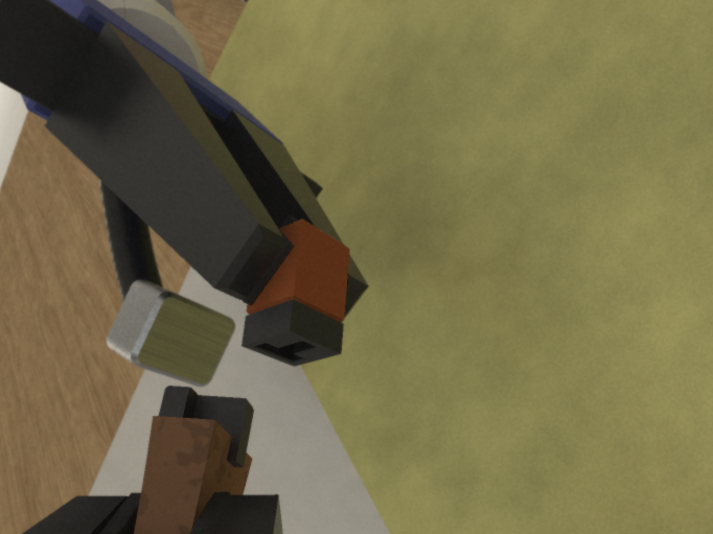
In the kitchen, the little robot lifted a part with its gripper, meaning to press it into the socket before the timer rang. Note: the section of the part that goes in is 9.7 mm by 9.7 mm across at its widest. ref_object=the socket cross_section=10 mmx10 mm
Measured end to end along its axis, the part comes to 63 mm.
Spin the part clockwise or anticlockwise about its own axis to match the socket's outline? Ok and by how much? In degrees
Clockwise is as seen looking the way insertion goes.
36° anticlockwise
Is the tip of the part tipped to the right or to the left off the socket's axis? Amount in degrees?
3° right
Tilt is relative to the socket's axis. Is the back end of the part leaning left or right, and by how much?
Left, 3°
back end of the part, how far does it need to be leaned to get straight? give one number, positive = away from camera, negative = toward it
+2°
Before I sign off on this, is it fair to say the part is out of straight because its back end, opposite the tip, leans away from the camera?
No
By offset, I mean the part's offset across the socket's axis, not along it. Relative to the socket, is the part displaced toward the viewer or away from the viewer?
Toward the viewer
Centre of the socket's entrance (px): (291, 350)
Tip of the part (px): (215, 400)
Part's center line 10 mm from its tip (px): (199, 474)
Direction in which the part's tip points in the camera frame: [0.08, -0.92, 0.39]
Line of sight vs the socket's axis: 69°
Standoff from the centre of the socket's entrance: 20.8 mm
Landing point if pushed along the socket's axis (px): (235, 261)
